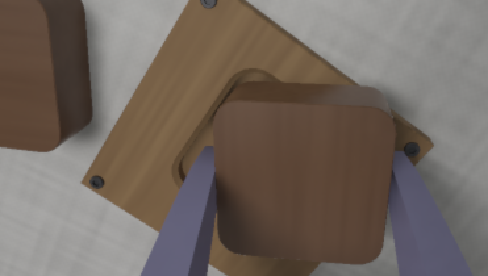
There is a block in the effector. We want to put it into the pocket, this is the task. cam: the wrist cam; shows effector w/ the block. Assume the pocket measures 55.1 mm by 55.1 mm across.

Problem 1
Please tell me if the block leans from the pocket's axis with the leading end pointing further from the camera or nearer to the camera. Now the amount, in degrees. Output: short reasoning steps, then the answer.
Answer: If it were straight, the block would be seen about 24° from end-on
It's seen about 23° from end-on
Its back end leans 24 - 23 = 1° nearer to the camera, so its leading end points further from the camera
So: 1° further

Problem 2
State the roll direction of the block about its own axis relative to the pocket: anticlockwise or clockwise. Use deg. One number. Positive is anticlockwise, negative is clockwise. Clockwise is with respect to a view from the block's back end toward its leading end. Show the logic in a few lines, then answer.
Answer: Across its leading end, its midline runs from (231, 152) to (382, 162)
Matched to the pocket, that would run from (244, 113) to (365, 200)
So it's rolled about 35° anticlockwise
So: 35

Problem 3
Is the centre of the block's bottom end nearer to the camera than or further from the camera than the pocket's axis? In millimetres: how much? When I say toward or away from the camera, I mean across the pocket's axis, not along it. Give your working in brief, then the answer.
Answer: Leading end at (305, 157), pocket at (267, 166)
Gap along the axis ≈ 3.8 mm
Pushed straight in, it lands at (306, 153)
Its miss has a component of 21.1 px nearer to the camera
Scale that way ≈ 2.47 px/mm
Offset = 21.1 / 2.47 = 8.5 mm
So: 8.5 mm nearer

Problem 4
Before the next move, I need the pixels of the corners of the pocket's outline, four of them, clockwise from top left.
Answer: (247, 63), (373, 154), (284, 253), (168, 177)

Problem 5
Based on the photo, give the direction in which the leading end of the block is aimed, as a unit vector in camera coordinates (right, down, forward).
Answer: [0.13, -0.38, 0.92]

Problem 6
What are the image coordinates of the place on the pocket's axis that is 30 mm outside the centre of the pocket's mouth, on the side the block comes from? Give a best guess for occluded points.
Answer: (255, 207)

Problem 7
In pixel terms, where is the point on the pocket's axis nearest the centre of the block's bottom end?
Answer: (266, 171)
